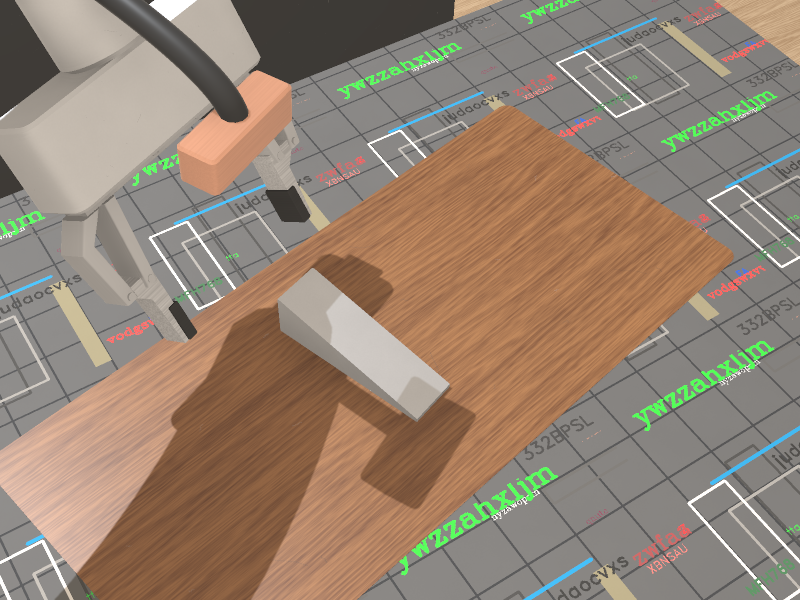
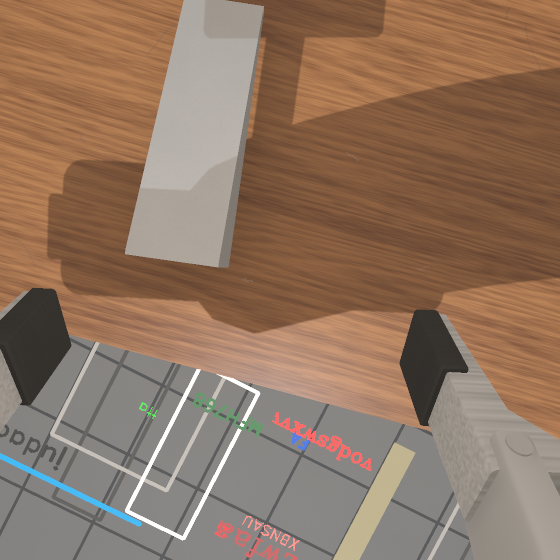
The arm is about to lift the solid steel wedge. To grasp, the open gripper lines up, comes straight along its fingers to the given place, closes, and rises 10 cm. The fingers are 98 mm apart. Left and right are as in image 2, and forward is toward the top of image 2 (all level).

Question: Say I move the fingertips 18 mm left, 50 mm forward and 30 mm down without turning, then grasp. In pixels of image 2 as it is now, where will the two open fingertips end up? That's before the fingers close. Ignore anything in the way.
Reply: (55, 167) and (329, 183)

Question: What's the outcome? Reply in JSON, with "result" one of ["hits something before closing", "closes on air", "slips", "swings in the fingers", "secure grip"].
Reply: {"result": "secure grip"}

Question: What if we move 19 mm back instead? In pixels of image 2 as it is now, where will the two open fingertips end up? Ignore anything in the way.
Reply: (66, 385) and (405, 403)
